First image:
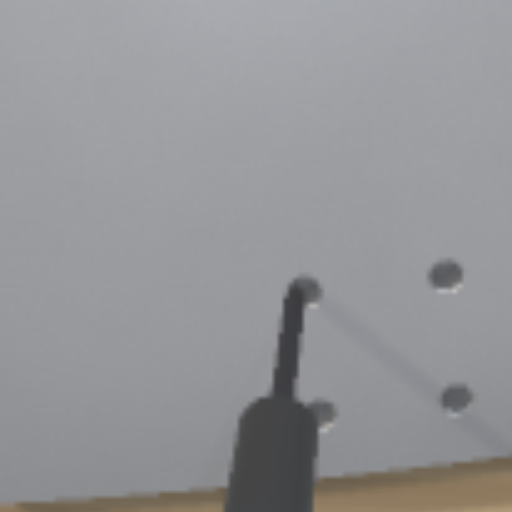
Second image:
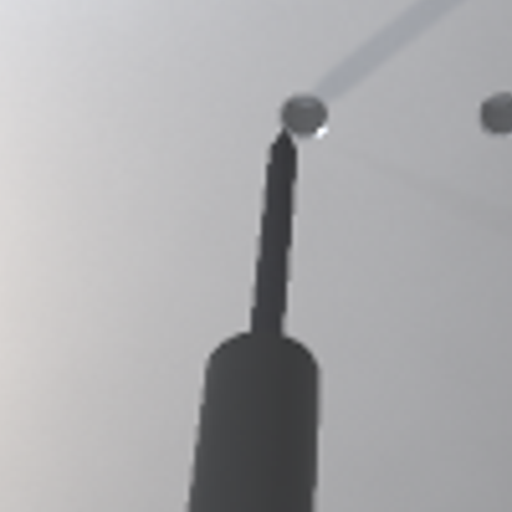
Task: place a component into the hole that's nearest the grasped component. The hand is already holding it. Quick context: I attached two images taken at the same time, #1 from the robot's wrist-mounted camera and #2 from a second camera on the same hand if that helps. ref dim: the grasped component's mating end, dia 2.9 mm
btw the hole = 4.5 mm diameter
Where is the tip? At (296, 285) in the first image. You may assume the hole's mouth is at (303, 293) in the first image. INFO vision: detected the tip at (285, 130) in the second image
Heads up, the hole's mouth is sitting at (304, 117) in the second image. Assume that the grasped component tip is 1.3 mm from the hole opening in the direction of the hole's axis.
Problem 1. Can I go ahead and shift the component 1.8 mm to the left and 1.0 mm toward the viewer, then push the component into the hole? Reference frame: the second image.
Not yet. That move goes the wrong way. Tilt the component's tail end 4° toward the viewer, pivoting on its tip. Shift the component 1.8 mm to the right and 1.0 mm toward the viewer. Then push it straight in.
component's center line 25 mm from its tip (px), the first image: (285, 372)
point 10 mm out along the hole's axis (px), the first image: (305, 325)
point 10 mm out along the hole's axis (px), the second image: (300, 162)
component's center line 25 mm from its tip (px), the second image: (272, 275)
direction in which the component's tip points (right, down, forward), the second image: [0.02, -0.69, 0.72]
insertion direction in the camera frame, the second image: [0.02, -0.64, 0.77]
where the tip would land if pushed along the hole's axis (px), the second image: (286, 124)
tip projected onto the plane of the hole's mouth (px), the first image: (296, 281)
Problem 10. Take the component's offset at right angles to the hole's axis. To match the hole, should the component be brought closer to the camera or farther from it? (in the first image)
Farther
